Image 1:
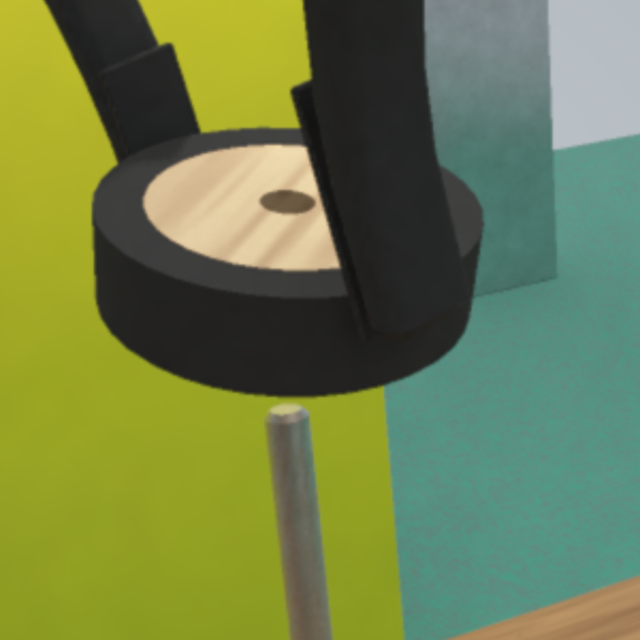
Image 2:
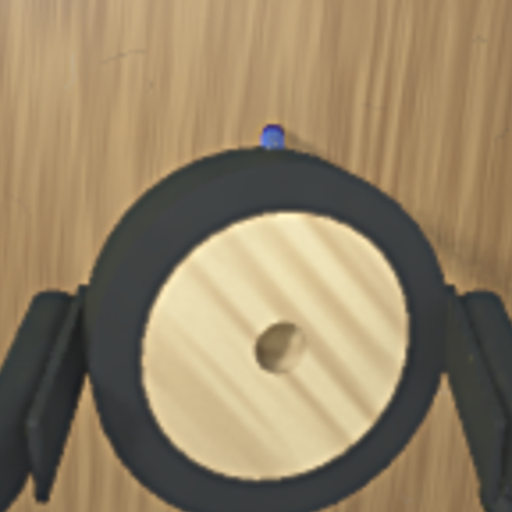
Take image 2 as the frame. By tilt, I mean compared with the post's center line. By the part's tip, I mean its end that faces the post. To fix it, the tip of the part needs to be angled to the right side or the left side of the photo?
It needs to be angled to the right side.
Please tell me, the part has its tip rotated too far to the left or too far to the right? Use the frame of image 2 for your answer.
Too far to the left.
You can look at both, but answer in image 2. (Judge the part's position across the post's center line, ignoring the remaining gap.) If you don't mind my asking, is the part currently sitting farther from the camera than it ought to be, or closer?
closer
